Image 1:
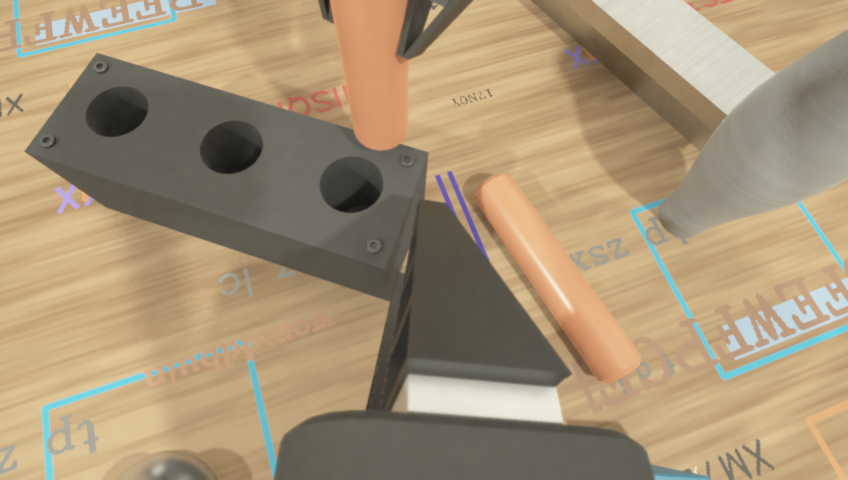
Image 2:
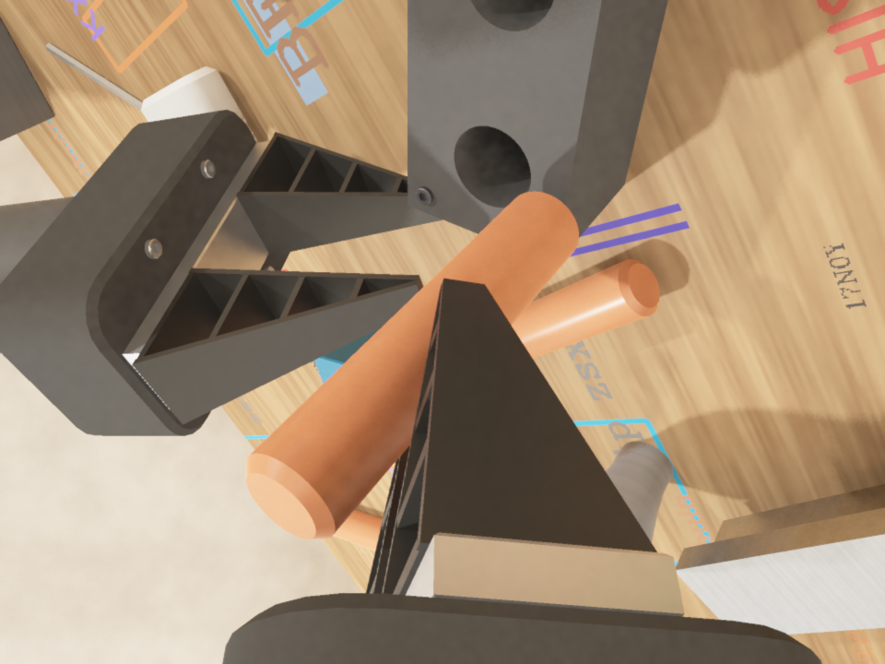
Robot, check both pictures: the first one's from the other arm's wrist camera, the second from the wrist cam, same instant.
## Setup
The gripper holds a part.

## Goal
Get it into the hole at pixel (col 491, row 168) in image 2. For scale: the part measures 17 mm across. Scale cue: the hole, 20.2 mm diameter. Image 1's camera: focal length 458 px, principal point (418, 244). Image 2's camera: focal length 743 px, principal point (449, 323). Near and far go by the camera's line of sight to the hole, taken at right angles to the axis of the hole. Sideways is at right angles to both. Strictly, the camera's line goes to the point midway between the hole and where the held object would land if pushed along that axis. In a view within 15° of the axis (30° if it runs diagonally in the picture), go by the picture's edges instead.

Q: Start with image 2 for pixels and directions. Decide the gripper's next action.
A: Shift the part 17.2 mm up in the image and 6.3 mm away from the camera. Then slide it straight in.
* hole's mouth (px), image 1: (351, 184)
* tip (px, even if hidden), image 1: (381, 130)
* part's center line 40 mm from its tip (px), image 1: (372, 31)
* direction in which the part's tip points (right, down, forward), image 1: [-0.03, 0.35, 0.94]
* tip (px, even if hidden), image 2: (546, 222)
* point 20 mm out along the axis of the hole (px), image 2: (444, 209)
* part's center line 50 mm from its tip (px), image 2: (416, 361)
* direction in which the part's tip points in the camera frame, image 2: [0.54, -0.57, 0.62]
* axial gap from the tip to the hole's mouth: 6.5 mm
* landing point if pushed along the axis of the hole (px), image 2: (559, 208)
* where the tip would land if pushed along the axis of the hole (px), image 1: (382, 141)
